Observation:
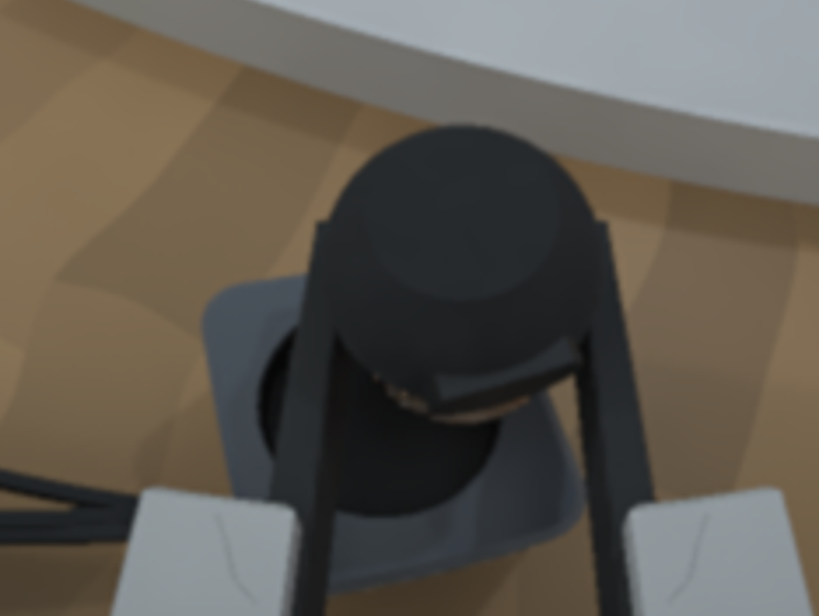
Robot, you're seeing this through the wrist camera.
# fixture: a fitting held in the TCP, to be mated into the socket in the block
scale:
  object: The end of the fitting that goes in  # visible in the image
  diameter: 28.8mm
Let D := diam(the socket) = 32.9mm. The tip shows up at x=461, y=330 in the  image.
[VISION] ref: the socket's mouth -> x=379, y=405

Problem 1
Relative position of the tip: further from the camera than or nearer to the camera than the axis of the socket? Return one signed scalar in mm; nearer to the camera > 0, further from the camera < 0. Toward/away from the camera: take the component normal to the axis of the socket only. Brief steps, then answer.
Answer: Tip at x=461, y=330, socket at x=379, y=405
Gap along the axis ≈ 1.4 mm
Pushed straight in, it lands at x=461, y=333
Its miss has a component of 84.3 px further from the camera
Scale that way ≈ 6.37 px/mm
Offset = 84.3 / 6.37 = 13.2 mm
Answer: -13.2

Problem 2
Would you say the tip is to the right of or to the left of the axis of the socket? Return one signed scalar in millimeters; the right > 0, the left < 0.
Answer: 9.5

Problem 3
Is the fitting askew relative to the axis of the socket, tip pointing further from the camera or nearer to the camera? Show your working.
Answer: If it were straight, the fitting would be seen about 19° from end-on
It's seen about 16° from end-on
Its rear end leans 19 - 16 = 3° nearer to the camera, so its tip points further from the camera
Answer: further
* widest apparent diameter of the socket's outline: 238 px
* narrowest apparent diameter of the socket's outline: 212 px
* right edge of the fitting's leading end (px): x=557, y=340
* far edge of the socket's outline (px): x=399, y=303
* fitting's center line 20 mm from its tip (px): x=461, y=287
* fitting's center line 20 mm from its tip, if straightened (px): x=475, y=282
